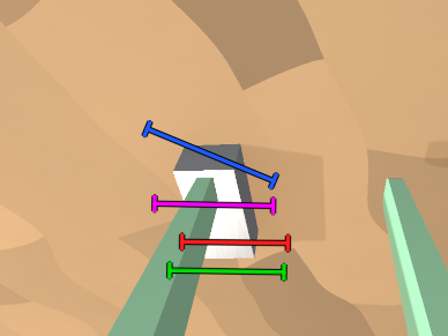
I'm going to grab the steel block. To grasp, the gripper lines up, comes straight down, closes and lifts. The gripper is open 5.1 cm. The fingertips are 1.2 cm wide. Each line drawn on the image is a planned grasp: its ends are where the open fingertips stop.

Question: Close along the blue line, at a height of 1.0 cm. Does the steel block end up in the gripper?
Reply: No
